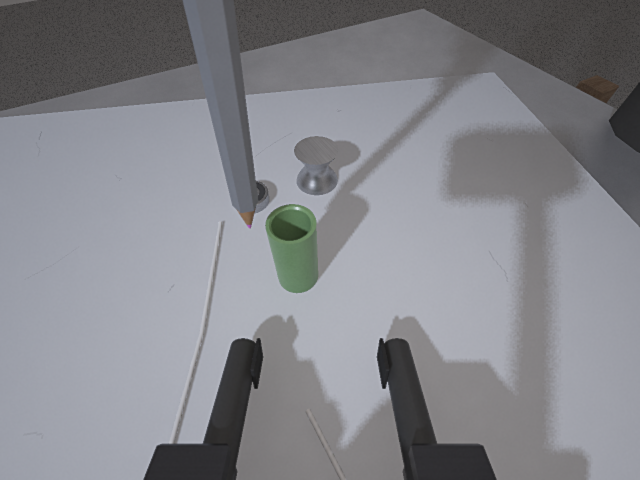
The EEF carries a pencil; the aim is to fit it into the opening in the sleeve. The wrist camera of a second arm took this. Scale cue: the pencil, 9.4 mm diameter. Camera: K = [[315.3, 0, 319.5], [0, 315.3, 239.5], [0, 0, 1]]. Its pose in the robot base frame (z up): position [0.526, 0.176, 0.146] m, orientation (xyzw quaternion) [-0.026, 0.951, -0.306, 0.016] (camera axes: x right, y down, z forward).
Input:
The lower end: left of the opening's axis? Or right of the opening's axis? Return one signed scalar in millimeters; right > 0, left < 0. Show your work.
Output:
Lower end at [249, 227], opening at [290, 223]
Gap along the axis ≈ 1.7 mm
Pushed straight in, it lands at [250, 230]
Its miss has a component of 40.8 px left
Scale that way ≈ 2.44 px/mm
Offset = 40.8 / 2.44 = 16.7 mm
Final answer: -16.7
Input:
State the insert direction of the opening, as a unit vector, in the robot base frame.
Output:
[0.00, 0.00, -1.00]
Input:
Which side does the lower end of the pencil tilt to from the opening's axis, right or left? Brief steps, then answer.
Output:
Lower end at [249, 227]
50 mm back along its center line: [231, 126]
If it were straight, that would be at [214, 117]
The difference has a component of 14.9 px right
At about 3.72 px/mm, that's 14.9 / 3.72 = 4.0 mm
Its upper end leans asin(4.0 / 50) = 5° that way, so its lower end points left
Final answer: left
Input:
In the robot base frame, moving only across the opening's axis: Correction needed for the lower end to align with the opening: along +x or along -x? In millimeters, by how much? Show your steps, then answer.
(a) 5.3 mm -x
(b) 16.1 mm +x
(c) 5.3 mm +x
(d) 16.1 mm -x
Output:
Move right ≈ 16.7 mm, along [-0.95, -0.32, 0.00]
Move farther from the camera ≈ -0.8 mm, along [0.32, -0.95, 0.00]
x: 16.7 × -0.95 + -0.8 × 0.32 = -16.1 mm
Final answer: d
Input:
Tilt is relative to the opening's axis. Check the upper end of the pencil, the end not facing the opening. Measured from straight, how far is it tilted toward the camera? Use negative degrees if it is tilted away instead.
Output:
6°
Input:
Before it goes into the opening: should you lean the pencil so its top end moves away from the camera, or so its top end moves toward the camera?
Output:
away
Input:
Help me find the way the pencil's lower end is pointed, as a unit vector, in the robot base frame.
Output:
[0.11, -0.07, -0.99]
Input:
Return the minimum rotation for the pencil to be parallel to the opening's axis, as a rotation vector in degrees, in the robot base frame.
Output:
[4, 6, 0]
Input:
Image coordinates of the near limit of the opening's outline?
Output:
[295, 238]
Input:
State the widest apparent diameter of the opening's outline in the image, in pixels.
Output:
40
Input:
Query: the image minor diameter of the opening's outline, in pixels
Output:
31
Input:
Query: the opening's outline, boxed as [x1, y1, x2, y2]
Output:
[270, 208, 310, 239]
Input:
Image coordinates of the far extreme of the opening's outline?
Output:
[286, 208]
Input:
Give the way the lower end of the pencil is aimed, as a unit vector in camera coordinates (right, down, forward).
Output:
[-0.09, 0.52, 0.85]
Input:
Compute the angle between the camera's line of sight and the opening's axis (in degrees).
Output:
39
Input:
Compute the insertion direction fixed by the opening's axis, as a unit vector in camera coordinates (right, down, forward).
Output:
[0.01, 0.58, 0.81]
